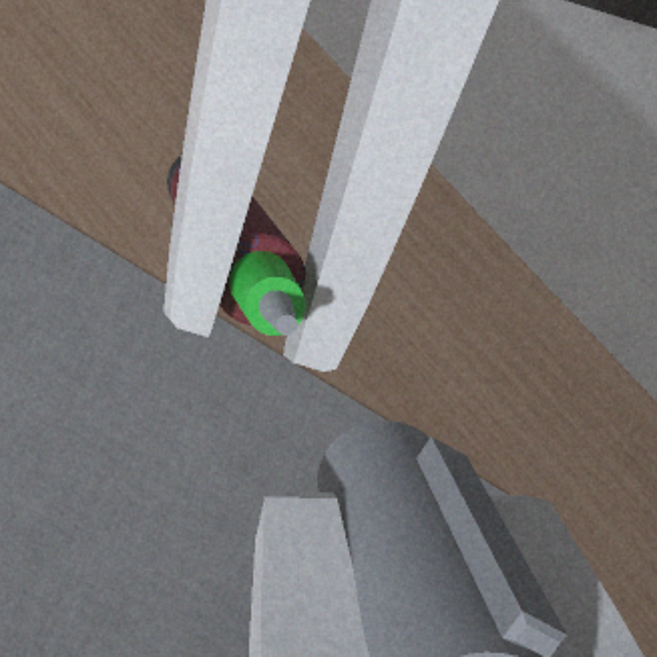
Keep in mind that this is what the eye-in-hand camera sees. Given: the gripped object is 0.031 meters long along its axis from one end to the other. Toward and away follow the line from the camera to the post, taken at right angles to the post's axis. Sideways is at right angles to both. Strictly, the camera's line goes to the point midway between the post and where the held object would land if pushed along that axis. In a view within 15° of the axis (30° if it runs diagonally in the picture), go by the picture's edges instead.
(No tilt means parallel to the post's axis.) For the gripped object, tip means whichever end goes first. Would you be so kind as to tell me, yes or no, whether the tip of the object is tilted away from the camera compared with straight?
No
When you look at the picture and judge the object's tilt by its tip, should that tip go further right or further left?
The tip should go further left.
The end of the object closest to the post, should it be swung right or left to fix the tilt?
It should be swung left.
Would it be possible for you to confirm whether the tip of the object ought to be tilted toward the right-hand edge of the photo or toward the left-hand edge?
It ought to be tilted toward the left-hand edge.
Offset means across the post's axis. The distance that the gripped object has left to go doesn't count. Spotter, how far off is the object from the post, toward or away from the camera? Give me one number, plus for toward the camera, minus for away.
-1.5 mm
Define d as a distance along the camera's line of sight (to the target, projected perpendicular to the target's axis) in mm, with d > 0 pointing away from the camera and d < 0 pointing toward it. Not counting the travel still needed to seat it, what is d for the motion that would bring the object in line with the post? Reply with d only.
-1.5
